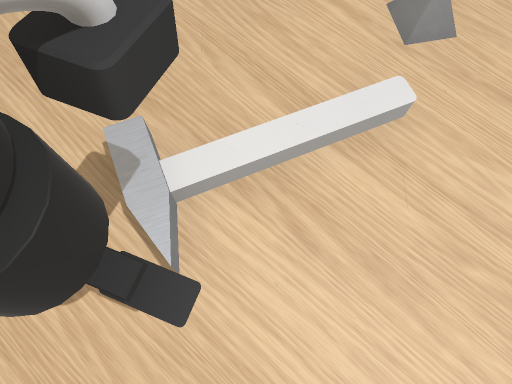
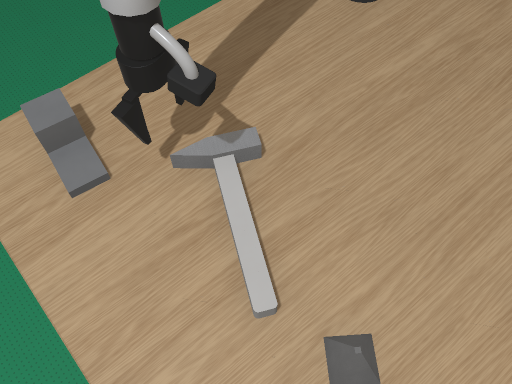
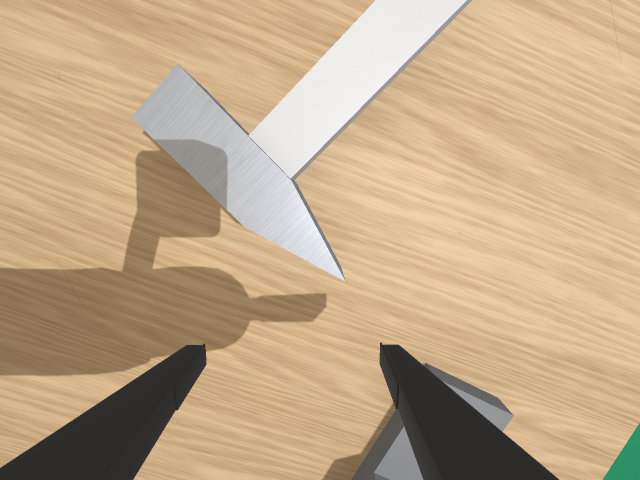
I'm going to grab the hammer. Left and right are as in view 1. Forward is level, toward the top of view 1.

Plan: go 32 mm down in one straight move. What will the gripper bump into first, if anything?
Nothing
